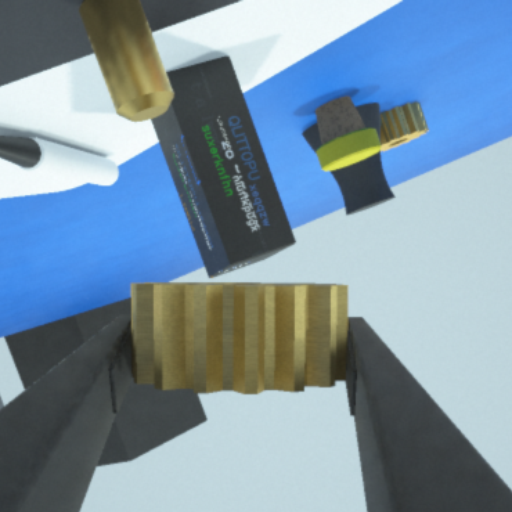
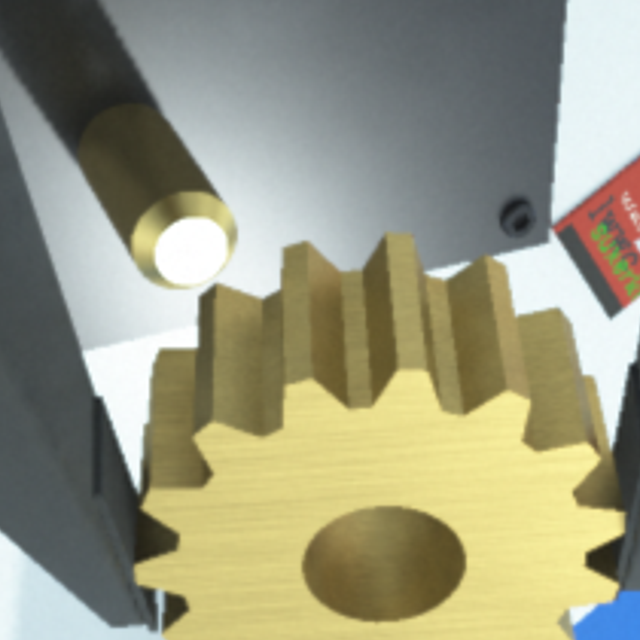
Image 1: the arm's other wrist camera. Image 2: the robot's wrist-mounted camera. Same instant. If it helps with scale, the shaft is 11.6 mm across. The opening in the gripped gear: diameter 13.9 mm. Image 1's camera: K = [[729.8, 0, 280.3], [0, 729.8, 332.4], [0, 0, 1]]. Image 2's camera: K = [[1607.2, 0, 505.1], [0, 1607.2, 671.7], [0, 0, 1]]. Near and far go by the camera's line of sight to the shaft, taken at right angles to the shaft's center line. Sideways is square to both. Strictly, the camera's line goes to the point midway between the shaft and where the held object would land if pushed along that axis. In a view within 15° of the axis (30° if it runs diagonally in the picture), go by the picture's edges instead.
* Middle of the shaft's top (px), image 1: (149,114)
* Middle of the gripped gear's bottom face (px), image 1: (240,283)
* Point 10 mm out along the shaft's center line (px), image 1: (167,163)
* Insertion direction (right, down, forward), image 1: [-0.34, -0.94, -0.06]
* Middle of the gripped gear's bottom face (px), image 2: (374,427)
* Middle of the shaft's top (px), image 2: (191,251)
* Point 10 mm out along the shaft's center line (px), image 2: (223,302)
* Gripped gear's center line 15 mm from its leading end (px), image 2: (382,540)
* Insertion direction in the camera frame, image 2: [-0.44, -0.67, 0.60]
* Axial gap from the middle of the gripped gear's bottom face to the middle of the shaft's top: 36.6 mm
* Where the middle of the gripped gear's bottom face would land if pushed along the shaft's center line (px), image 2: (238,227)
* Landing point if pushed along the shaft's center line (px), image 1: (174,102)

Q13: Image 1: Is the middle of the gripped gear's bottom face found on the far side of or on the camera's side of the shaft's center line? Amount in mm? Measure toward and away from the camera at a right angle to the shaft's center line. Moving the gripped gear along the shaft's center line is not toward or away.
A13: Camera's side, 1.9 mm

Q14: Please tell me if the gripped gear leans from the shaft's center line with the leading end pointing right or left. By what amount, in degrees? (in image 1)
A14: Right, 20 degrees

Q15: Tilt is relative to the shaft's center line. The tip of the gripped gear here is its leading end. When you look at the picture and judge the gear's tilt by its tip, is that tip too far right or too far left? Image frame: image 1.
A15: The tip is too far right.

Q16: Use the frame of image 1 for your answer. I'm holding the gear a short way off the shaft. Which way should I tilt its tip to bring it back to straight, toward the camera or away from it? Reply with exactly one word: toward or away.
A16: away

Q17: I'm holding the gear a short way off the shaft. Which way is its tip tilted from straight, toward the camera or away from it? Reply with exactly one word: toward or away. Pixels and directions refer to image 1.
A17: toward

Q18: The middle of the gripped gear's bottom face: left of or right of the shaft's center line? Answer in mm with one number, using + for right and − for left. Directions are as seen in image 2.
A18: +5.5

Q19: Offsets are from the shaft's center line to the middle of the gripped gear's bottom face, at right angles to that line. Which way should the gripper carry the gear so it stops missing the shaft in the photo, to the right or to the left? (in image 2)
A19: It should carry it to the left.
